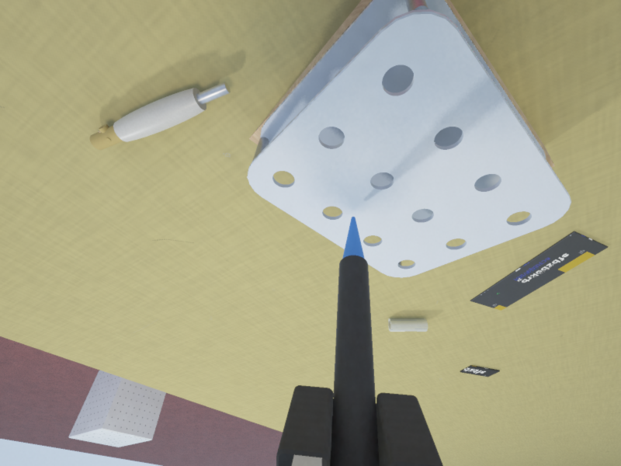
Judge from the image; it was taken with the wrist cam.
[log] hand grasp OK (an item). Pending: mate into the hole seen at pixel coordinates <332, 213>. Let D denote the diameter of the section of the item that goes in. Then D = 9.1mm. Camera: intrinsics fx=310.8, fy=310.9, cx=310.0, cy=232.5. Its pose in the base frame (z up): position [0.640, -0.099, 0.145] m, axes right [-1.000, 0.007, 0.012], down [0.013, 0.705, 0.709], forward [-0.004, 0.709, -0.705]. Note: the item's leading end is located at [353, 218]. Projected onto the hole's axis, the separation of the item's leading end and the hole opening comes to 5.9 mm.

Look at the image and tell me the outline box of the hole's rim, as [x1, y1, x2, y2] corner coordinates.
[322, 206, 342, 219]
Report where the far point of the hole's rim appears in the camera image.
[332, 219]
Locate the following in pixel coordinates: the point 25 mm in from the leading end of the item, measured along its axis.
[353, 256]
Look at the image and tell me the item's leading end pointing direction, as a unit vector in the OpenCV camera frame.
[0.10, -0.63, 0.77]
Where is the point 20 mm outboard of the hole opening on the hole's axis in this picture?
[330, 247]
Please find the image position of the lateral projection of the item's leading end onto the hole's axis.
[331, 222]
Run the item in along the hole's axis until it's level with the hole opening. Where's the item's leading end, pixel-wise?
[353, 208]
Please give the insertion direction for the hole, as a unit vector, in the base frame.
[-0.11, -0.12, -0.99]
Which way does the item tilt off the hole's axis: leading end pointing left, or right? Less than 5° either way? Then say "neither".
neither
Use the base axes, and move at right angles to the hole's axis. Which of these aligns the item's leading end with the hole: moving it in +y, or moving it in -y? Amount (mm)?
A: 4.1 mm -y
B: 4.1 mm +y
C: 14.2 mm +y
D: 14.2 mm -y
B
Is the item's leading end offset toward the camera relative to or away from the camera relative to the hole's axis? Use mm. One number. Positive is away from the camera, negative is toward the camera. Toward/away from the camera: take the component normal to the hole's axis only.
-3.8
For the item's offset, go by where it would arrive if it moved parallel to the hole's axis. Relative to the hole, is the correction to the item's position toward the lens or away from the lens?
Away from the lens
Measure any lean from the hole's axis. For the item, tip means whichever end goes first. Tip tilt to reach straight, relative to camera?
12° toward the camera.
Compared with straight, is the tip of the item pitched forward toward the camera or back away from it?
The tip is pitched back away from the camera.
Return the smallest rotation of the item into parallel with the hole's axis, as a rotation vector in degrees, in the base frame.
[-12, 0, 1]
